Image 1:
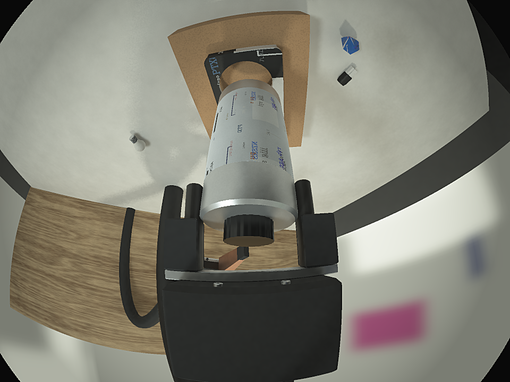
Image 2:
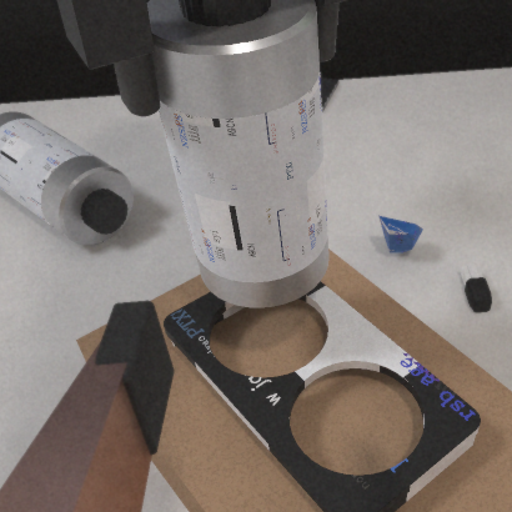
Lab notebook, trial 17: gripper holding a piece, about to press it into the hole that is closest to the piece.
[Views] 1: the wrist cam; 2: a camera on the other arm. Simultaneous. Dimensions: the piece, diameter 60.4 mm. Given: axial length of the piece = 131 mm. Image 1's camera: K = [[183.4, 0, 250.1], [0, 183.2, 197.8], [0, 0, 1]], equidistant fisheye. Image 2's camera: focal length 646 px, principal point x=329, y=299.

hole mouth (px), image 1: x=246, y=84
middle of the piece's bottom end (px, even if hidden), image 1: x=249, y=104
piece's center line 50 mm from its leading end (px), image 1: x=249, y=139
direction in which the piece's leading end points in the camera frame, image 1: [0.00, -0.90, 0.44]
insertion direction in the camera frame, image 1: [-0.03, -0.90, 0.44]
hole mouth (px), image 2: x=268, y=329
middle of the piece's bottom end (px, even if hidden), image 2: x=265, y=263
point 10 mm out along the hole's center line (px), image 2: x=266, y=316
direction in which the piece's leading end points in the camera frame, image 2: [0.04, 0.68, 0.73]
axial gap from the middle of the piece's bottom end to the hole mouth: 44.5 mm
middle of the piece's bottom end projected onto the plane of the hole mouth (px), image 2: x=272, y=326
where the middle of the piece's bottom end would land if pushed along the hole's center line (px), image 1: x=248, y=84
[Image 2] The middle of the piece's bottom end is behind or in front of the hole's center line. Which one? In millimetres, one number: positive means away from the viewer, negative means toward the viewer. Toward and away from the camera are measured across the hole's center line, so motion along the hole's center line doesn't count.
1.9
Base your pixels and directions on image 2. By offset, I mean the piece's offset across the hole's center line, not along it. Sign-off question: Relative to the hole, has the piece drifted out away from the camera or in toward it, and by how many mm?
Out away from the camera, 1.9 mm
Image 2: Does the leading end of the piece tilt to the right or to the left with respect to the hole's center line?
right
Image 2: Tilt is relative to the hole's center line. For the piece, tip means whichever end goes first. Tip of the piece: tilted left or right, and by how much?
Right by 2°
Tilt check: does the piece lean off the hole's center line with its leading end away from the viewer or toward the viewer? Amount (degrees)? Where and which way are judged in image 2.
away, 1°
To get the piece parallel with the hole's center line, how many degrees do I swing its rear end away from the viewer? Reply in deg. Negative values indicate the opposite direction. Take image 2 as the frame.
1
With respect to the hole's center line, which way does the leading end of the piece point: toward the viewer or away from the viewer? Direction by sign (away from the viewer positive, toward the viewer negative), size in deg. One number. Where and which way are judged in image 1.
0
